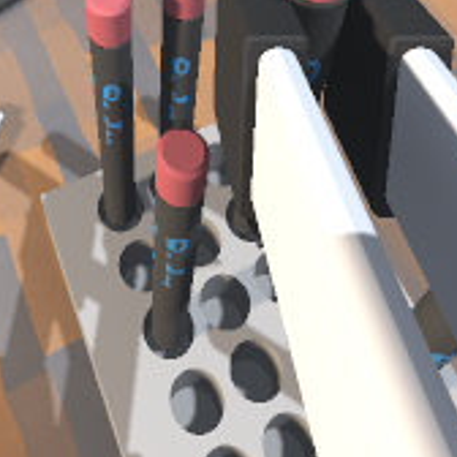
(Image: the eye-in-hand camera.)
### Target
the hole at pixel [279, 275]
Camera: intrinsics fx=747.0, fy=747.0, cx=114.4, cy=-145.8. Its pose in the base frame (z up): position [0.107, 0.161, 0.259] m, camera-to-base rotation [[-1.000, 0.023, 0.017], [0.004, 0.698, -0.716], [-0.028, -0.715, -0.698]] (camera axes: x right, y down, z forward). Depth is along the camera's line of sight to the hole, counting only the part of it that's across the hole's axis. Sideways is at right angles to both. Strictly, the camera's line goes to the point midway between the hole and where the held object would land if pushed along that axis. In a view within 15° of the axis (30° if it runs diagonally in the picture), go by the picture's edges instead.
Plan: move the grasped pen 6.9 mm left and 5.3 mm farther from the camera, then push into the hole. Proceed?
Not yet. That move goes the wrong way. Swing the grasped pen's tail end 3° farther from the camera, pivoting on its bottom. Move the grasped pen 6.9 mm right and 5.3 mm farther from the camera. Then guide it straight in.

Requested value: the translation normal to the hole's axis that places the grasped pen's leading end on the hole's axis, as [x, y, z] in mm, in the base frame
[-8.6, -1.4, 0.0]

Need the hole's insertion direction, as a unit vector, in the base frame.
[0.00, 0.00, -1.00]

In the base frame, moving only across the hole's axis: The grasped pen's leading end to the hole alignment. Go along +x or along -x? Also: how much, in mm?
8.6 mm -x

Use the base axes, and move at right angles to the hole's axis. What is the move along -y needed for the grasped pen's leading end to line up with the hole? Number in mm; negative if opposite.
1.4
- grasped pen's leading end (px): (259, 247)
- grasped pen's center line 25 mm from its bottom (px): (267, 212)
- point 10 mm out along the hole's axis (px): (283, 263)
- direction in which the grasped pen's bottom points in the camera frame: [0.07, 0.69, 0.72]
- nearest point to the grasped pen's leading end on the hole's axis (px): (292, 240)
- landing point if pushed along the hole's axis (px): (249, 281)
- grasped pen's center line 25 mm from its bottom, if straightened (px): (271, 209)
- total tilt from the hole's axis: 3°
